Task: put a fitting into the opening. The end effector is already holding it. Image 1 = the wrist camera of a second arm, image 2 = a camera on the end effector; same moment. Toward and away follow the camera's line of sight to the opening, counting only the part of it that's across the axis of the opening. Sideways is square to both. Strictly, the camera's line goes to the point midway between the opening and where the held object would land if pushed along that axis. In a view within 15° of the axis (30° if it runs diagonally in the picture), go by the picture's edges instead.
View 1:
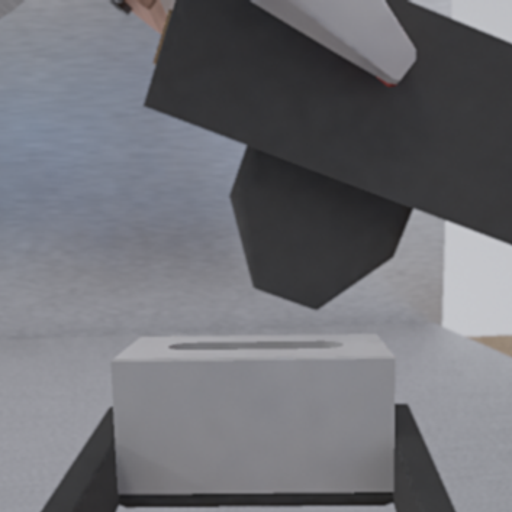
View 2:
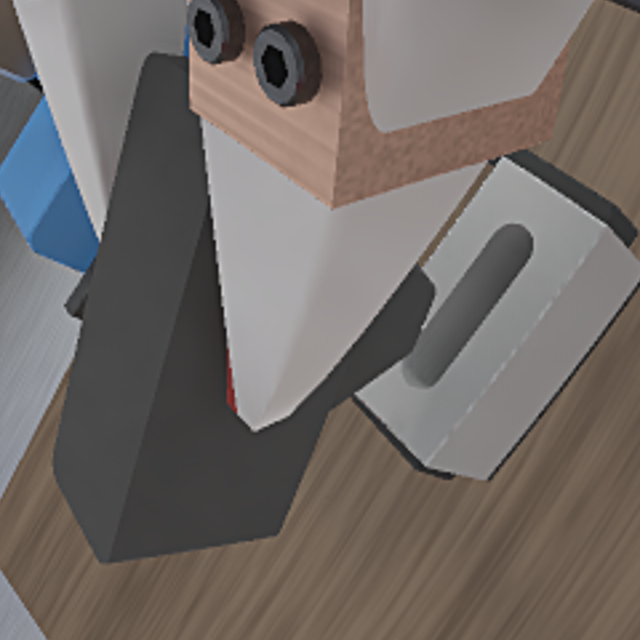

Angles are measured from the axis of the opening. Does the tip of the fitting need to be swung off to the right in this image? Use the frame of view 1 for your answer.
Yes.

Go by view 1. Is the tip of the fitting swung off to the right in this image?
No.

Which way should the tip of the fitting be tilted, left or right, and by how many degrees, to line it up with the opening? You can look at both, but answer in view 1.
Right, 21 degrees

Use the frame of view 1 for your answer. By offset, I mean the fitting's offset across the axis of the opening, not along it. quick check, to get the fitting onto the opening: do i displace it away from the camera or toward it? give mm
away from the camera, 1 mm

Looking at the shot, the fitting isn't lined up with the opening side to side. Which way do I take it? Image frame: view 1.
Left

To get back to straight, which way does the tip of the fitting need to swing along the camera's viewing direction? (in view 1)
Toward the camera

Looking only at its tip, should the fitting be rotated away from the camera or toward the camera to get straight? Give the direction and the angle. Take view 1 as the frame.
Toward the camera, 5°

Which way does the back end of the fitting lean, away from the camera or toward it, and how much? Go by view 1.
Toward the camera, 5 degrees.
